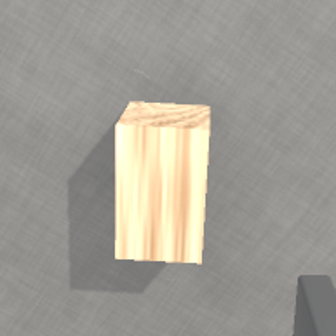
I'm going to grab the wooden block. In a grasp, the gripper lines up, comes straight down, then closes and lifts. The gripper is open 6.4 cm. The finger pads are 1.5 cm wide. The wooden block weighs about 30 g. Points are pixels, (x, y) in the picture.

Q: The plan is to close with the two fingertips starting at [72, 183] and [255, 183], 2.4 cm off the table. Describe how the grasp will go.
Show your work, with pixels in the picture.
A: Way in: clear.
The fingers overlap it by 1.2 cm from their tips.
Width at the pads: 3.0 cm
Once gripped, the pads press on it head-on.
Weight: about 30 g
Center of mass: [164, 179], 0.1 cm horizontally from the middle of where it's gripped
The pads can hold that.
Answer: It's held firmly, and lifts cleanly.
